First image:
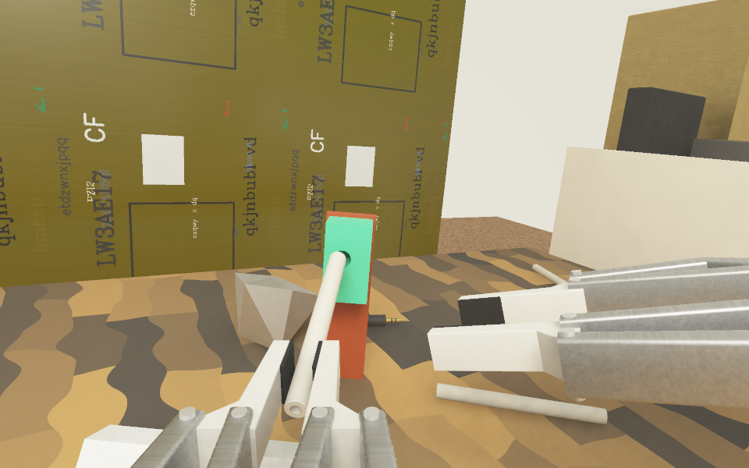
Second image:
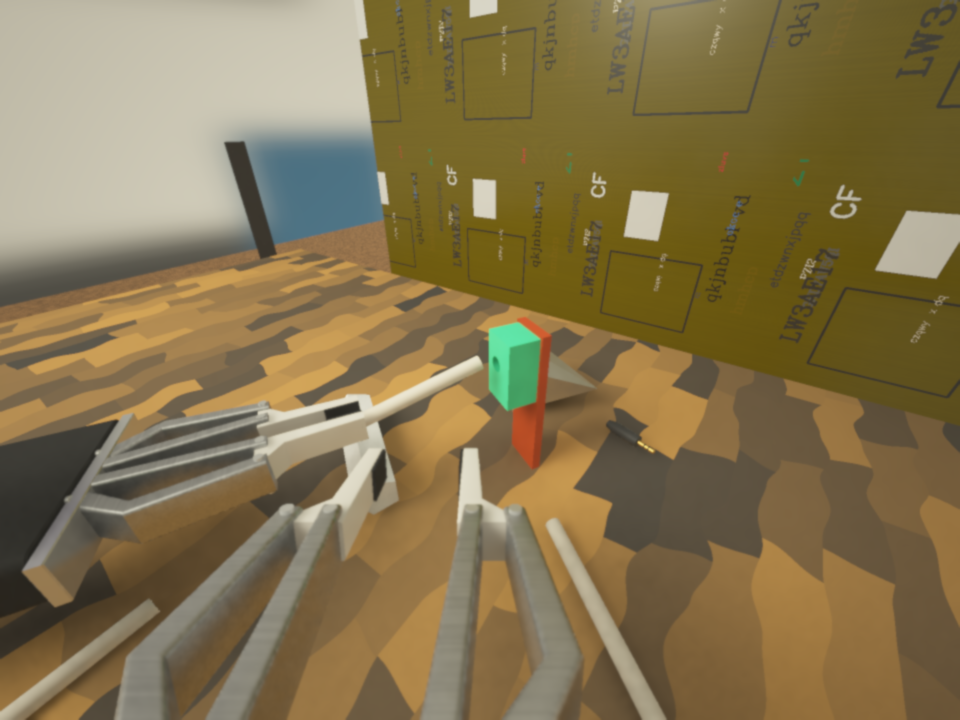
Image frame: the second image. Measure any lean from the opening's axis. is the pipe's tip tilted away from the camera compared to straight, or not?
no
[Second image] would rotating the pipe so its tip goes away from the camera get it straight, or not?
yes
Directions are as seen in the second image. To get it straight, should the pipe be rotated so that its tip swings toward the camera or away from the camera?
Away from the camera
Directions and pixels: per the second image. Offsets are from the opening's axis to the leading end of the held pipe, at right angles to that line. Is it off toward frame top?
Yes
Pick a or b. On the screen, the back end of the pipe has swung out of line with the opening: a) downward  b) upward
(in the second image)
a
